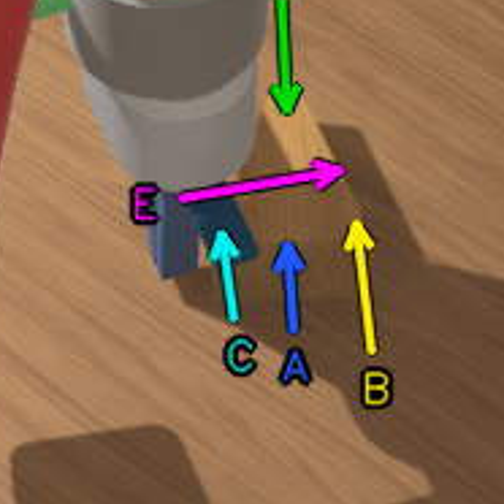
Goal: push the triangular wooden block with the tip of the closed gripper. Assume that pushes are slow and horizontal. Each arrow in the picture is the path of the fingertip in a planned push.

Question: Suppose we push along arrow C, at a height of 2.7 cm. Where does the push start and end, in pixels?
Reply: From (233, 318) to (221, 234)

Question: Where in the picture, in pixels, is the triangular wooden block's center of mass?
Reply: (288, 207)

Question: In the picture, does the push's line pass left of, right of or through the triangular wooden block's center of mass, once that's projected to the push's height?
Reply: Left of it

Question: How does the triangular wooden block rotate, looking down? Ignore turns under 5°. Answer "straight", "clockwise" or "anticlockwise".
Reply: clockwise
